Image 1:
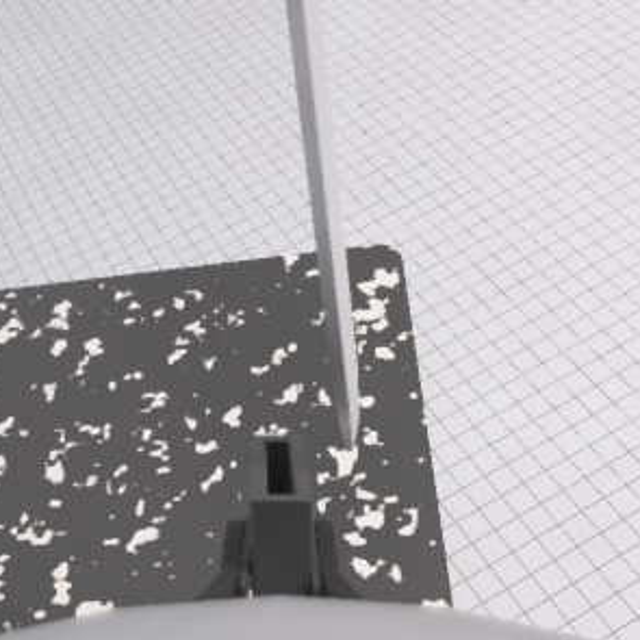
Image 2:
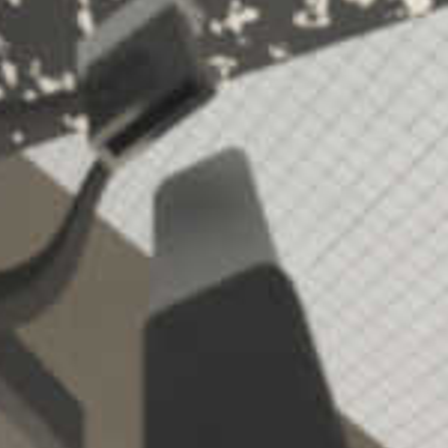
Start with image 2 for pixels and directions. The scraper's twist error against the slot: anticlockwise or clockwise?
The twist error is clockwise.
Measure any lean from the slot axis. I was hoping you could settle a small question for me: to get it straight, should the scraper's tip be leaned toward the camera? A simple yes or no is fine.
Yes
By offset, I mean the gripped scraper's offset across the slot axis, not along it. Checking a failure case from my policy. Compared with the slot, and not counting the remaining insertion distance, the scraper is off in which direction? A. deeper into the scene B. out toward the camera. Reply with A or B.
A
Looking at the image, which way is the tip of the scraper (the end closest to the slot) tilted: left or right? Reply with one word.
right
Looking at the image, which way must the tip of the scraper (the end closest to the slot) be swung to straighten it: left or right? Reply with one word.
left
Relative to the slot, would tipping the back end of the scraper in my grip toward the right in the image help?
Yes
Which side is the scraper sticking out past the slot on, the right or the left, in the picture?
right
